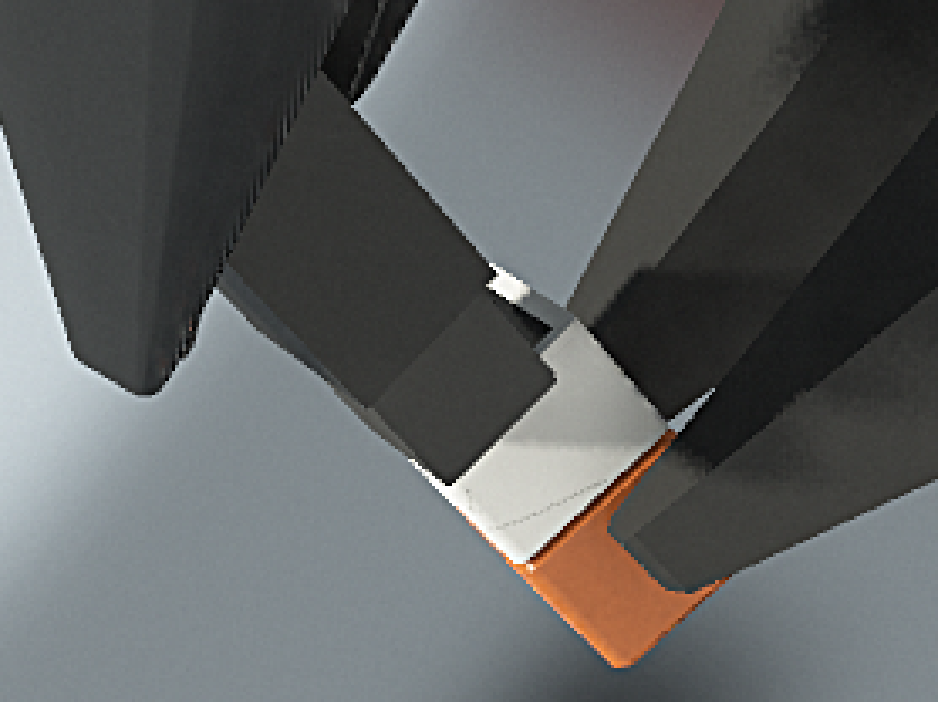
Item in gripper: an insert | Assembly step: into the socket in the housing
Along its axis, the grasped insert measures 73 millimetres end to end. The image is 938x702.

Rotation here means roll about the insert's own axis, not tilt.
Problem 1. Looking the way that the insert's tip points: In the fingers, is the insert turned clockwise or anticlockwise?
Clockwise
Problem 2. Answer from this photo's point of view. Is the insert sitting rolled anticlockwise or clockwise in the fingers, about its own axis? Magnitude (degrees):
Clockwise, 26°
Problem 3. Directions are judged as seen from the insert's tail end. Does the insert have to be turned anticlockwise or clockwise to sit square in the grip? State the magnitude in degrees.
Anticlockwise, 26°
